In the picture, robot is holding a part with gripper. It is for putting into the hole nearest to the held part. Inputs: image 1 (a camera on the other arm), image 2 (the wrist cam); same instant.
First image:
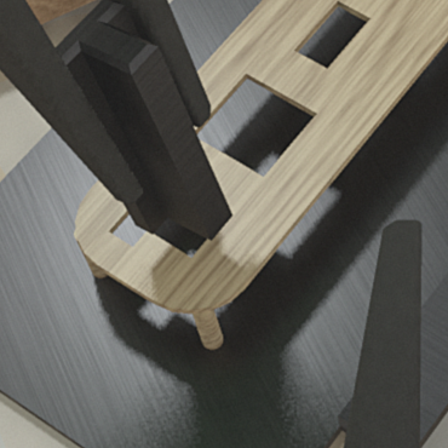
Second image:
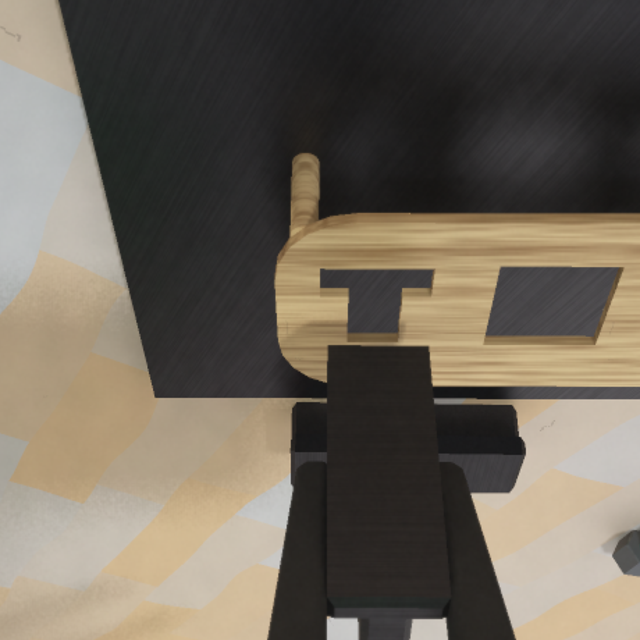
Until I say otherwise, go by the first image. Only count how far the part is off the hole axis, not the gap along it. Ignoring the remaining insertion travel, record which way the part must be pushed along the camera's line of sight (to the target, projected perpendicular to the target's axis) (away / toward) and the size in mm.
Away, 6.6 mm
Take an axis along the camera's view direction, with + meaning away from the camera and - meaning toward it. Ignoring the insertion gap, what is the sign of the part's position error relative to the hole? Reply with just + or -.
-
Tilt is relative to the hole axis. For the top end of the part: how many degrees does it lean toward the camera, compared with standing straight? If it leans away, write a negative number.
-8°
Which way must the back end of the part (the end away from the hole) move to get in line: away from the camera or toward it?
Toward it
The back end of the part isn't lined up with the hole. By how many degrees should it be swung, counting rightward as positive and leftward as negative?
+5°
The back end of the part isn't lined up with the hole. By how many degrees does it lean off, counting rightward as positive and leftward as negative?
-5°
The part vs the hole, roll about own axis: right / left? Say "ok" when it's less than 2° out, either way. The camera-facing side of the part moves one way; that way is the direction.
ok
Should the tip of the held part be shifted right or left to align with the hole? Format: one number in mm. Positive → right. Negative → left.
-5.3
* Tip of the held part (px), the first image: (192, 215)
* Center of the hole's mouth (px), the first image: (170, 220)
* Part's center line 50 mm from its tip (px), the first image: (120, 66)
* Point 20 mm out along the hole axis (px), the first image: (154, 175)
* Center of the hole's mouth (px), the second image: (374, 307)
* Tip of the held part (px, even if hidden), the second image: (375, 377)
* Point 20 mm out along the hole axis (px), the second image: (376, 394)
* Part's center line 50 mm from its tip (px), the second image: (384, 595)
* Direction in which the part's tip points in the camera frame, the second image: [0.01, -0.79, 0.62]
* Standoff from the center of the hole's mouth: 10.0 mm
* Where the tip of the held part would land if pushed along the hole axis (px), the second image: (374, 336)
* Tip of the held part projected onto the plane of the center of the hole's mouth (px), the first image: (199, 237)
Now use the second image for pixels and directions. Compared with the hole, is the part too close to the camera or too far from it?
Too far
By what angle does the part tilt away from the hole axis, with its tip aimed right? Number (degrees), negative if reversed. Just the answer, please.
-1
